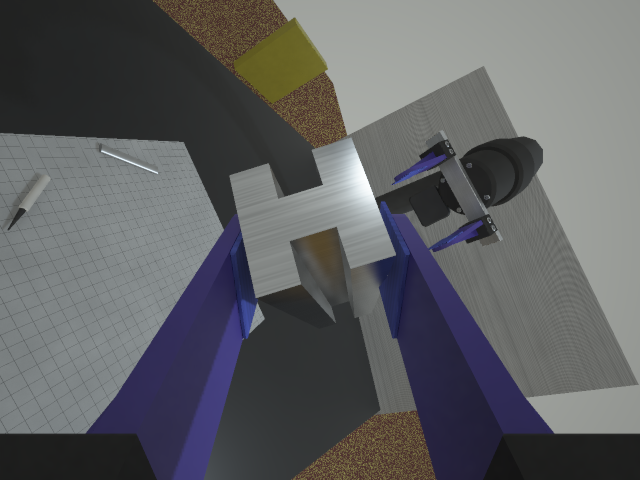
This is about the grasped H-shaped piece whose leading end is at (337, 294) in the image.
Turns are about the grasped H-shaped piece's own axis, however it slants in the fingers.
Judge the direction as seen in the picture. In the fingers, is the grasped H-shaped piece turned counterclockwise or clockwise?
Counterclockwise
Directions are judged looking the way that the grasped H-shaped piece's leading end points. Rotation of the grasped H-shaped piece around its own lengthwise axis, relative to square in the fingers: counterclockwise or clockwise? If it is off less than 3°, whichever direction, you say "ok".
Counterclockwise
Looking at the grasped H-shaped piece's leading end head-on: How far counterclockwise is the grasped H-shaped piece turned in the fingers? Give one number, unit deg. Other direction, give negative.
-16
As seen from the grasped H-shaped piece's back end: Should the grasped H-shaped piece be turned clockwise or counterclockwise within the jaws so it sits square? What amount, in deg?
16° clockwise
